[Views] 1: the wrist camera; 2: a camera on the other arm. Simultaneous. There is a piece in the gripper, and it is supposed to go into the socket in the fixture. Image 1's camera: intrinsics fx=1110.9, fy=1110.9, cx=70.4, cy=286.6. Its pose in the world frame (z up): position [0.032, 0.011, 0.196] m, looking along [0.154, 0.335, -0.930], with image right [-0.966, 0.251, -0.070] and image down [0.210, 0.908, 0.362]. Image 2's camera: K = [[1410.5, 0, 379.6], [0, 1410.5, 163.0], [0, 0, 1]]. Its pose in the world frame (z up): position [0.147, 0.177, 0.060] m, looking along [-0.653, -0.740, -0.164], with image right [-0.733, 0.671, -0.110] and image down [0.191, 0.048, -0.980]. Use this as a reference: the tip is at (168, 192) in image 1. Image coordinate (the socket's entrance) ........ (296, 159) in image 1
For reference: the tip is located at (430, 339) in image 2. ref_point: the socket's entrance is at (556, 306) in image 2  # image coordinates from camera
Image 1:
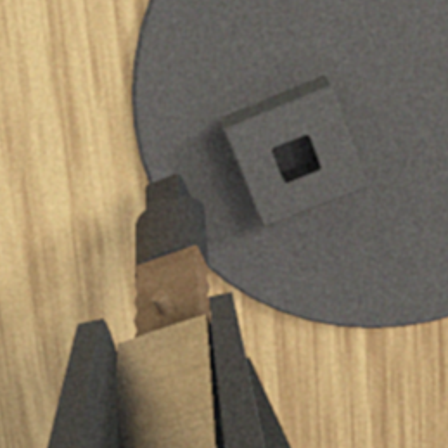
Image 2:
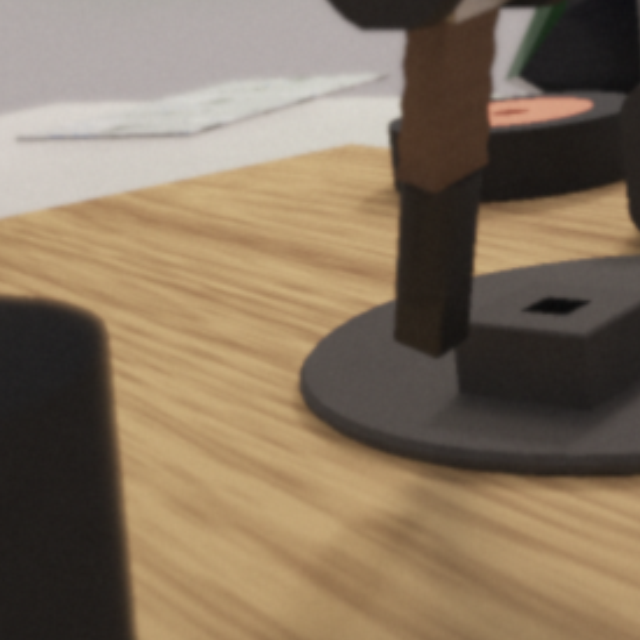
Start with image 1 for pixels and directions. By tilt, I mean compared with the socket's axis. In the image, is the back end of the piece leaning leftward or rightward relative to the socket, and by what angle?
Leftward, 4°
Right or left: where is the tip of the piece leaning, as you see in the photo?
right
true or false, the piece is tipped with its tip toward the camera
true
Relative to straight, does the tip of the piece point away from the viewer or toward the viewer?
toward
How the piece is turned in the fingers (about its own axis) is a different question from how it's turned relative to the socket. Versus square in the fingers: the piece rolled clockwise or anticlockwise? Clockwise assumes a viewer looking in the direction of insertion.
Anticlockwise
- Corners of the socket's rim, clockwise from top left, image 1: (270, 148), (309, 133), (322, 169), (284, 184)
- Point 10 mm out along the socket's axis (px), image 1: (304, 175)
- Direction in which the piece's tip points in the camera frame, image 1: [0.05, -0.62, 0.78]
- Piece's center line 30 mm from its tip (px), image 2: (447, 93)
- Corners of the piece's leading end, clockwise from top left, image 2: (391, 340), (423, 318), (470, 337), (438, 360)
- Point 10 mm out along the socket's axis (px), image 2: (548, 227)
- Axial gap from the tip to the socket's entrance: 0.002 m
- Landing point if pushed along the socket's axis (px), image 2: (432, 355)
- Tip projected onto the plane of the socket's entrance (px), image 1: (168, 189)
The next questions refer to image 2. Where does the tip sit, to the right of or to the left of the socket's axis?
Left
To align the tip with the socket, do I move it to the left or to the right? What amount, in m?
Right, 0.015 m
